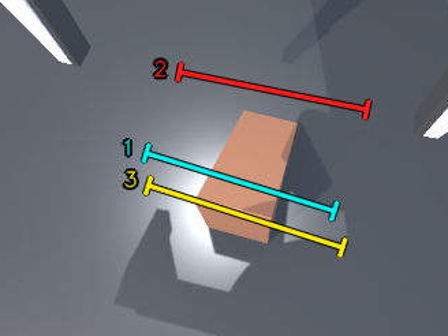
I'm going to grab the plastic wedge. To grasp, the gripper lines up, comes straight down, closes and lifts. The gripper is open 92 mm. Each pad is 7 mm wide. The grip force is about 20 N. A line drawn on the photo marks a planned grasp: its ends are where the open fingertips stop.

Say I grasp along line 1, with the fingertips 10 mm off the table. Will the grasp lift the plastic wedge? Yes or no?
Yes
